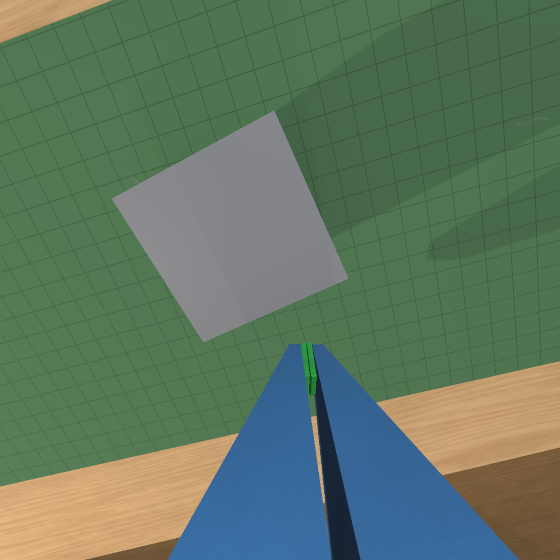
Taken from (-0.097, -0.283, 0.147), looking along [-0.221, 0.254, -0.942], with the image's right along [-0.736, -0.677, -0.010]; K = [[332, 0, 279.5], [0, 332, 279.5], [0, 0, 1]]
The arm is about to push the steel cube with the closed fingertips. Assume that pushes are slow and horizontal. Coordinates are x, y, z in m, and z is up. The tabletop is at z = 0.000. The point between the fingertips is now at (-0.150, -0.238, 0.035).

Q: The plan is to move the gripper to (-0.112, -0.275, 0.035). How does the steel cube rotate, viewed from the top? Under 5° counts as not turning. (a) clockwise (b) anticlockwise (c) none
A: b
